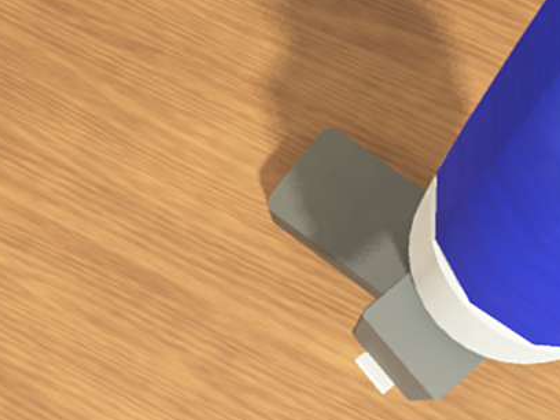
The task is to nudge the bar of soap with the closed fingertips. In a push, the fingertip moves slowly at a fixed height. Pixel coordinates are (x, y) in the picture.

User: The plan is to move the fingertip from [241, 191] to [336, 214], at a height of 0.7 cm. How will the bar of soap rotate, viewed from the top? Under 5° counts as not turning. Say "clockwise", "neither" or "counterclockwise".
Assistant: neither
